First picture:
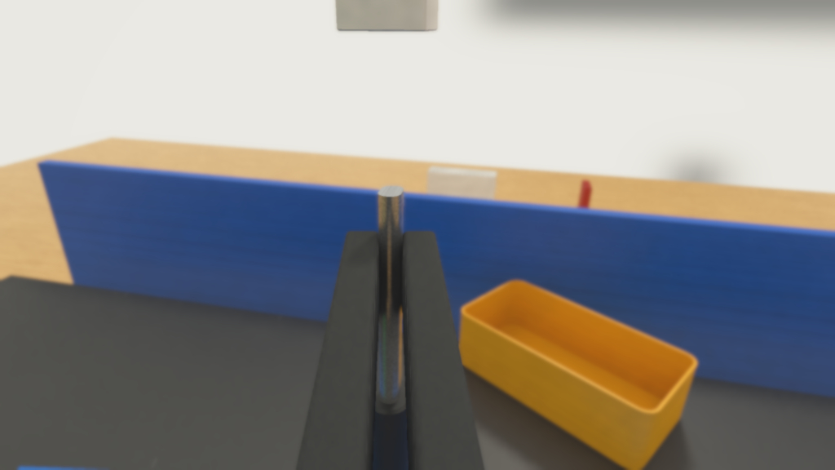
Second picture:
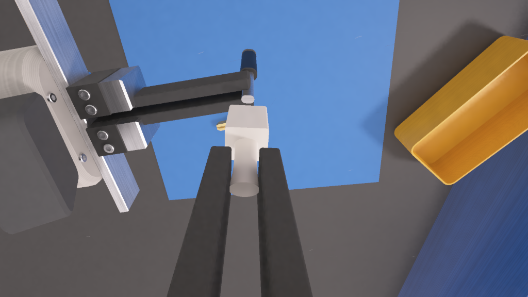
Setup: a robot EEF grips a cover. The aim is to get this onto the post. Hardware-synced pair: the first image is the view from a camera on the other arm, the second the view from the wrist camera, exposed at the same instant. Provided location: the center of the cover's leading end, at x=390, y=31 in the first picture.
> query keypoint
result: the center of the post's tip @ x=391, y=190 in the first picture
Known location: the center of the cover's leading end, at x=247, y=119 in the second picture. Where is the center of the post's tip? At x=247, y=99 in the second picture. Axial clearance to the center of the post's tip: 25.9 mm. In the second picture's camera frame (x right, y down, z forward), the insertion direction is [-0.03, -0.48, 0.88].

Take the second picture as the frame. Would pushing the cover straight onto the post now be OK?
Yes. It's lined up and straight, so push it straight on.
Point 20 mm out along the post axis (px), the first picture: x=391, y=71
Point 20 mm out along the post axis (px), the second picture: x=247, y=114
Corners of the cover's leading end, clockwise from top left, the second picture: x=229, y=104, x=266, y=106, x=265, y=134, x=229, y=133
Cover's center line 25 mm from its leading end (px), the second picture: x=246, y=147
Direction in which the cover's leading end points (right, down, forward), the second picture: [-0.02, -0.47, 0.88]
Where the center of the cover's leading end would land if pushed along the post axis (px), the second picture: x=248, y=99
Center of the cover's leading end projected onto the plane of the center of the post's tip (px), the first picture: x=390, y=190

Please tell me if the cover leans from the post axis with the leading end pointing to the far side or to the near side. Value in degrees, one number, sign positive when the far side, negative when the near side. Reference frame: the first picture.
0
